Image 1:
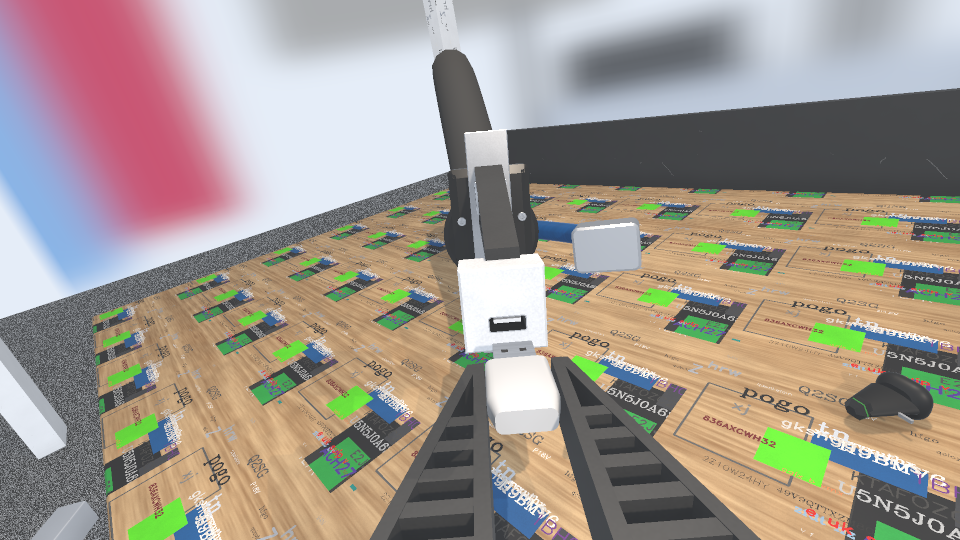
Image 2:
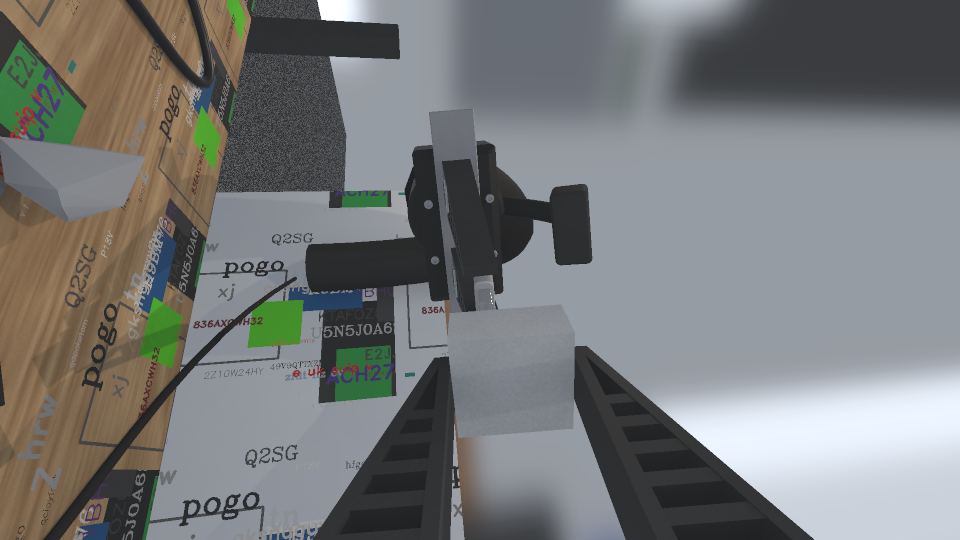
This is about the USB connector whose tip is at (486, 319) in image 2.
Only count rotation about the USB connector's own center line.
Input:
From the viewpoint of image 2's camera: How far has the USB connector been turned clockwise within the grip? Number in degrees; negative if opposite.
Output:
0
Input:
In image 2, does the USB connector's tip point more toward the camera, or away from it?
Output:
toward
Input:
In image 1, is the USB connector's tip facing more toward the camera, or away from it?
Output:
away
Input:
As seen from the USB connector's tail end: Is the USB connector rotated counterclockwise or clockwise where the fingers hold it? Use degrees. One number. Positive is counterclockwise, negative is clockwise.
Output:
0
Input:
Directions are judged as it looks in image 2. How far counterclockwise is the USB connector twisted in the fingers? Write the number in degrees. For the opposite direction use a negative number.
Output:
0
